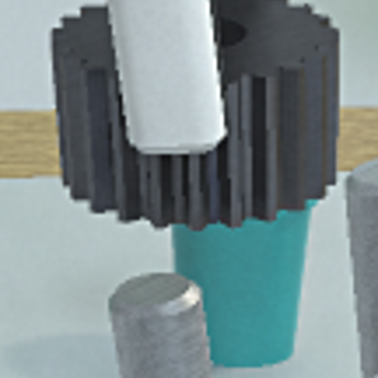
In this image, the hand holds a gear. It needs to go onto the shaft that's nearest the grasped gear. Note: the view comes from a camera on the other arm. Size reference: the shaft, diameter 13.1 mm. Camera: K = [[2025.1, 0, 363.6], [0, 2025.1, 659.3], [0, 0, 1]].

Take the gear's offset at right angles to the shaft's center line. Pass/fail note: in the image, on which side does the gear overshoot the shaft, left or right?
Right
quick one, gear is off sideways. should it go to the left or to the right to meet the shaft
to the left
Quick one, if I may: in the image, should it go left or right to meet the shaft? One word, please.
left
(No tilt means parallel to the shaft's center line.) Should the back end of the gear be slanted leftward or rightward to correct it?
It should be slanted leftward.
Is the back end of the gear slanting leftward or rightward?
It slants rightward.
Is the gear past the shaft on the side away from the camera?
No
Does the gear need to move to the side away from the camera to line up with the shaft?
Yes
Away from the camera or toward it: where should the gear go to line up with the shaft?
Away from it
